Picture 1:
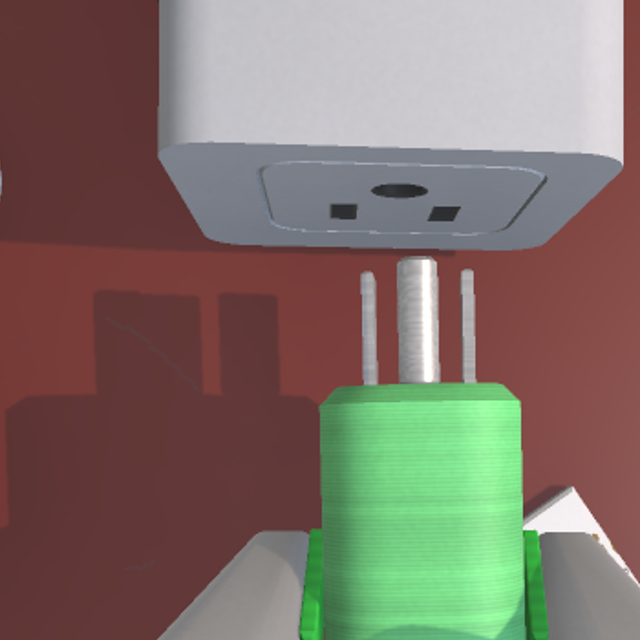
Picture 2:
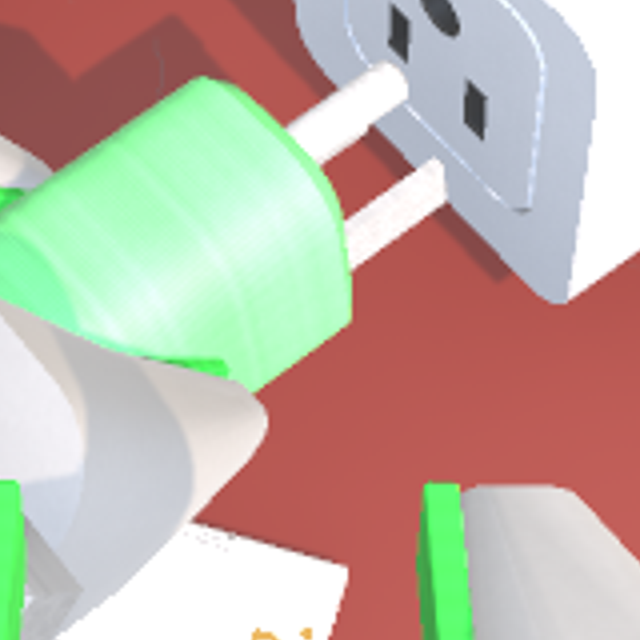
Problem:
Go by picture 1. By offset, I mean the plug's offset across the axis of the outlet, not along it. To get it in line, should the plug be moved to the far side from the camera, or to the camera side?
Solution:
To the camera side, 3.1 mm.

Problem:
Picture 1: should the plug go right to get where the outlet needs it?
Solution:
no
